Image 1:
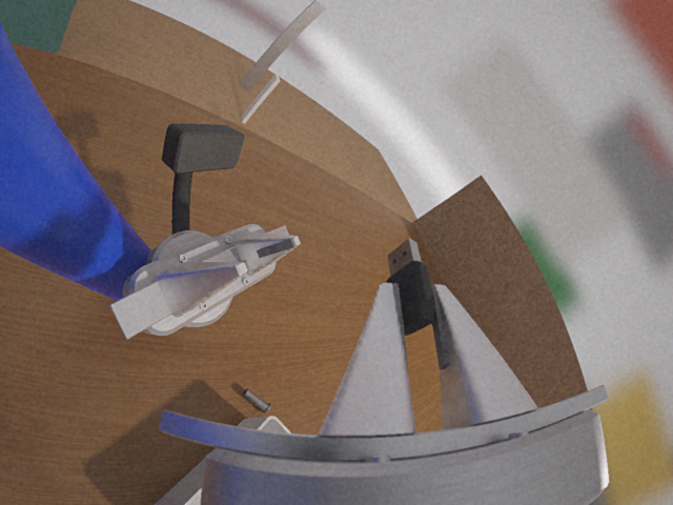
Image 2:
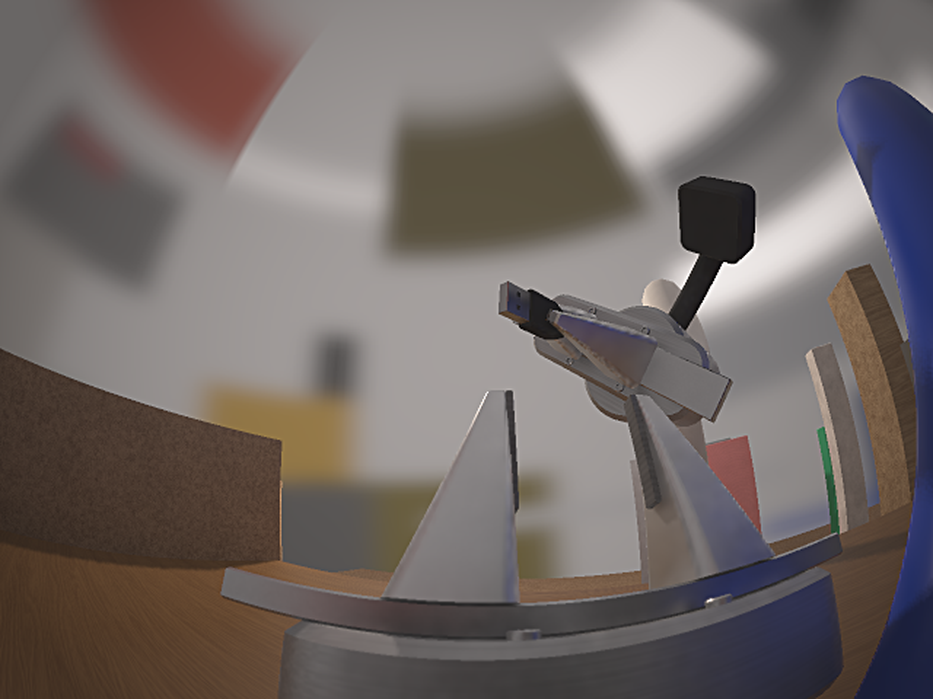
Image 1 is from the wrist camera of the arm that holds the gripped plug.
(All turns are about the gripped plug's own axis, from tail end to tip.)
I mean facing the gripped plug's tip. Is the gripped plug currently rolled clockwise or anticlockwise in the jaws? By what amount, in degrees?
31° anticlockwise
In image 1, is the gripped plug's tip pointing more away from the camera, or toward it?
Away
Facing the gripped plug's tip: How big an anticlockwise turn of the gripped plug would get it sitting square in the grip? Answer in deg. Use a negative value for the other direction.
-31
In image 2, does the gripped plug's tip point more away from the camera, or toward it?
Toward
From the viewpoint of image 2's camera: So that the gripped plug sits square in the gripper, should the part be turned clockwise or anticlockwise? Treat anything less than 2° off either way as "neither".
Clockwise
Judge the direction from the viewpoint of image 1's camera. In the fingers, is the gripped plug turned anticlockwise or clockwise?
Clockwise
